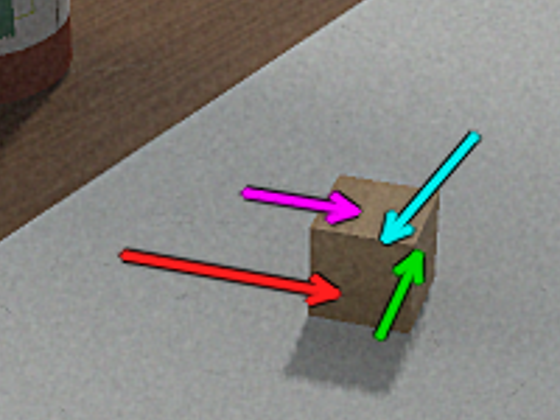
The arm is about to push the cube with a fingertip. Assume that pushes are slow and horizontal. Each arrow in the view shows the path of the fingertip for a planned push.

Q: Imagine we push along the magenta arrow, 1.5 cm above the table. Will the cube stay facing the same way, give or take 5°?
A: No.
